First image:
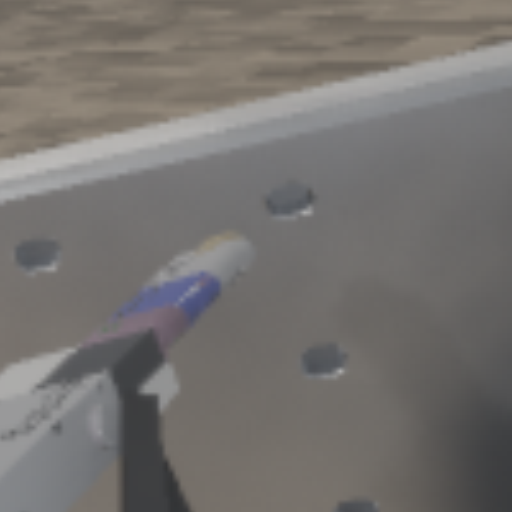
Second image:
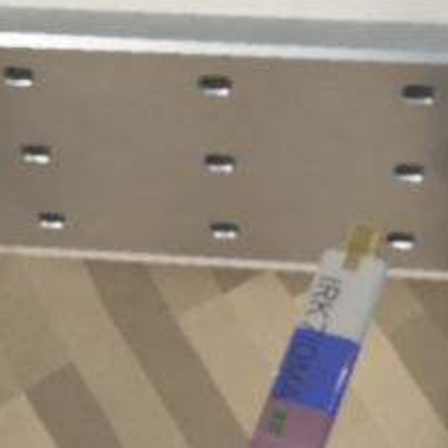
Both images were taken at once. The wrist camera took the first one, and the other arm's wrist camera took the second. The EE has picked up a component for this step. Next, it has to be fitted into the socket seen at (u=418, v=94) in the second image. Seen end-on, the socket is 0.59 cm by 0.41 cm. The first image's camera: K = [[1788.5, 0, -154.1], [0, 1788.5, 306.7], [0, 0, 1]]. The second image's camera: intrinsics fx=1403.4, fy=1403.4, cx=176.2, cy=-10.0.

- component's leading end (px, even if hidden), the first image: (228,246)
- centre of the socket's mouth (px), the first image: (288,200)
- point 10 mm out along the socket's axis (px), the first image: (293,219)
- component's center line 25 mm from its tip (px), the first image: (165,307)
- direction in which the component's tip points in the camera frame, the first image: [0.45, -0.29, 0.85]
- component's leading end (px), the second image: (368,228)
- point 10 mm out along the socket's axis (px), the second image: (419,142)
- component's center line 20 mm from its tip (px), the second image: (328,335)
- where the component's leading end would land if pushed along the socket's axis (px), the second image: (370,78)
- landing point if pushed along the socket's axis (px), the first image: (221,187)
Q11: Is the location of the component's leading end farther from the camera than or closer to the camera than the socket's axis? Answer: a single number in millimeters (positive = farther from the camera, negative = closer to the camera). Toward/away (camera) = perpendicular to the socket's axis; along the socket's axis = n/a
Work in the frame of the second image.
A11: -4.2
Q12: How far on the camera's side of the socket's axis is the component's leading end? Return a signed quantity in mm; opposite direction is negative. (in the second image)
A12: +4.2
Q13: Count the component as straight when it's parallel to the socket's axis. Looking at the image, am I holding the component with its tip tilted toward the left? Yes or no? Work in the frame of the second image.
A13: No
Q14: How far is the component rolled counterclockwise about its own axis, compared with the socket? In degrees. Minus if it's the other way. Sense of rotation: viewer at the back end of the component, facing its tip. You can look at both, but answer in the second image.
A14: +8
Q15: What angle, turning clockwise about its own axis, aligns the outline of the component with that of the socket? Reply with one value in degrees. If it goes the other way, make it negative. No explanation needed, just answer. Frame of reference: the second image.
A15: +8
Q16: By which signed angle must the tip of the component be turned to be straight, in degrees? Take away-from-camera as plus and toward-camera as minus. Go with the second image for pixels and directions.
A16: -5°
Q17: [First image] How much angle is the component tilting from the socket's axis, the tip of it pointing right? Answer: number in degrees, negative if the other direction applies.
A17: +17
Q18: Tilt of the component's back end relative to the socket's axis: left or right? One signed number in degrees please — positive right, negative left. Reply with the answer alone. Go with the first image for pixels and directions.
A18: -17
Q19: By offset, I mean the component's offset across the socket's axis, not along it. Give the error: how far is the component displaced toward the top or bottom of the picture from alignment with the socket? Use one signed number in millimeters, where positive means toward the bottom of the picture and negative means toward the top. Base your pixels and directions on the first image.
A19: -1.3 mm
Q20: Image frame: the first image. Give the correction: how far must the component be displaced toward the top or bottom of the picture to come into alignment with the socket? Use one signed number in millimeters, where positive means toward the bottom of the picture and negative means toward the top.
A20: +1.3 mm
